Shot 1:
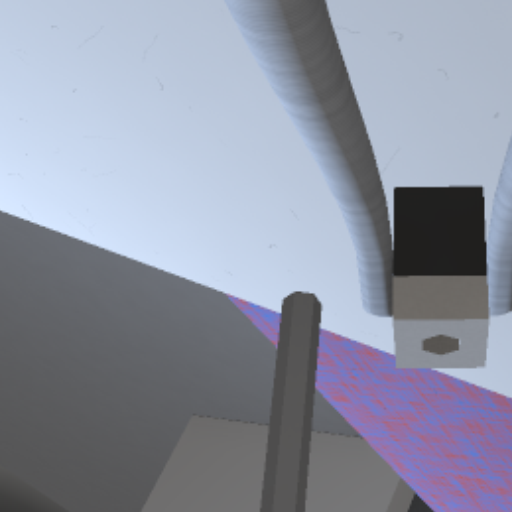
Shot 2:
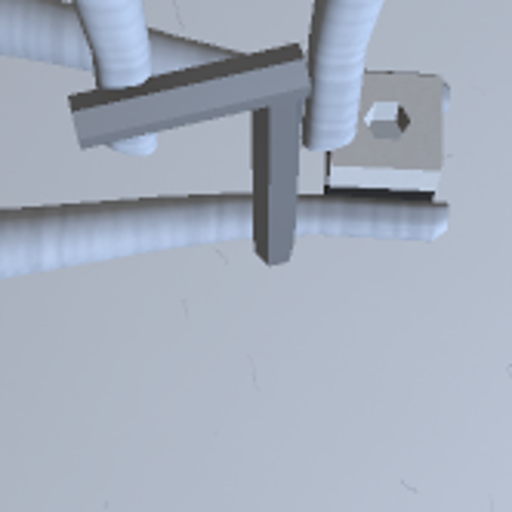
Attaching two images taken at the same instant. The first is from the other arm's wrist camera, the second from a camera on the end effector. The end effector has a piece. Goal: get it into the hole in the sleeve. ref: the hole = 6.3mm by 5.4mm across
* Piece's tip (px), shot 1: (302, 299)
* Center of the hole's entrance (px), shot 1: (440, 344)
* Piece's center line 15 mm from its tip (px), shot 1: (293, 398)
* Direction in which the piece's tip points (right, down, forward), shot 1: [0.02, -0.86, 0.51]
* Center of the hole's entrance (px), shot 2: (387, 120)
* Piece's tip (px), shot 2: (274, 248)
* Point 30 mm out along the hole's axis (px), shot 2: (407, 18)
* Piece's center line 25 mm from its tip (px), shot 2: (275, 184)
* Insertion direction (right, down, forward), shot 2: [0.01, 0.36, 0.93]
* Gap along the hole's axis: 0.7 mm
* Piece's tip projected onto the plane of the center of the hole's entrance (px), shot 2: (274, 249)
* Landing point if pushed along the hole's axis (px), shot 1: (302, 295)

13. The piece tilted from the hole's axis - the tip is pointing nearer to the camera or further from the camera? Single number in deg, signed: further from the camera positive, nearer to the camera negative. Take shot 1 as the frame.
+0.3

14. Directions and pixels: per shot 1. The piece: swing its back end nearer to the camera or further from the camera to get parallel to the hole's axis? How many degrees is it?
0.3° further

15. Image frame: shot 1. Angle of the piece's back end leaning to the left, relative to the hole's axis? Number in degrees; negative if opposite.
+1.7

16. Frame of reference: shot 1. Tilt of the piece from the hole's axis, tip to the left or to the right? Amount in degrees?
1.7° right

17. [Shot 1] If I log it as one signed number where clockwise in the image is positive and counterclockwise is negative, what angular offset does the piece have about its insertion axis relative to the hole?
-16.9°

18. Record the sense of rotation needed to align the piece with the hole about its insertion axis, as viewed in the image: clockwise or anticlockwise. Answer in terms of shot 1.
clockwise

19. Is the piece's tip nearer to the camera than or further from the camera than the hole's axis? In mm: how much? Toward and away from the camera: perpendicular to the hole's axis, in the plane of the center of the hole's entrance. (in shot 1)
12.9 mm nearer

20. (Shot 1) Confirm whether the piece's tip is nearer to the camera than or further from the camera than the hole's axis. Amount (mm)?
12.9 mm nearer

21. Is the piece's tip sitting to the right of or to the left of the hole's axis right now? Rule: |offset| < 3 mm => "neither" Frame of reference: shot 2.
Left

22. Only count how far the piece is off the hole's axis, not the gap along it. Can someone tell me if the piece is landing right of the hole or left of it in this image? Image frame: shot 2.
It's landing left of it.
